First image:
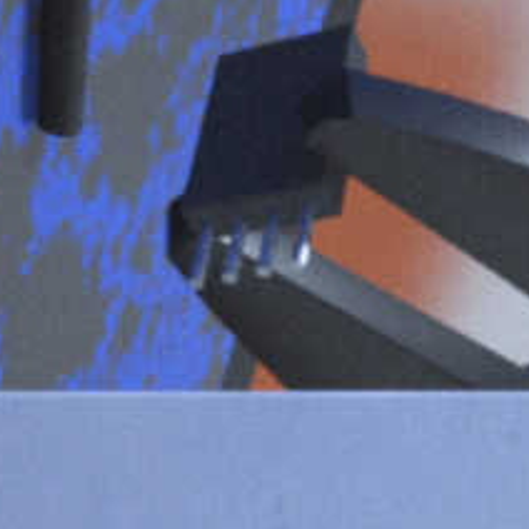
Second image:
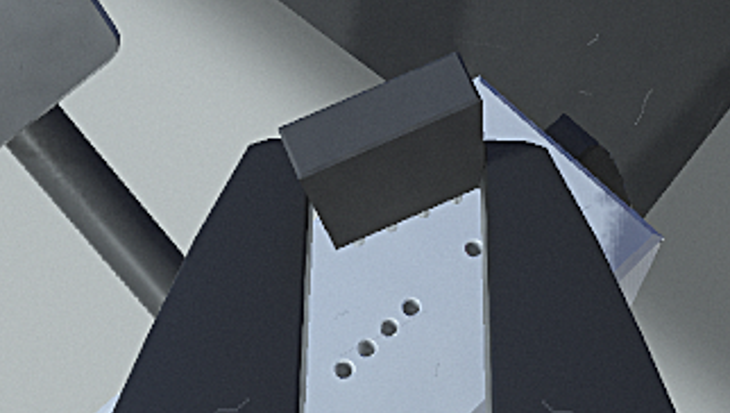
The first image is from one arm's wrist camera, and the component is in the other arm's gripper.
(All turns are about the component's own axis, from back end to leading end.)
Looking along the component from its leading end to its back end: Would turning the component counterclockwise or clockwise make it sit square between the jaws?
counterclockwise
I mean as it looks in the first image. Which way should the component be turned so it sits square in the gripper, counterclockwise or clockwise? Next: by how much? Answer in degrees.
counterclockwise, 24°
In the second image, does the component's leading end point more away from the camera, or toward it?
away
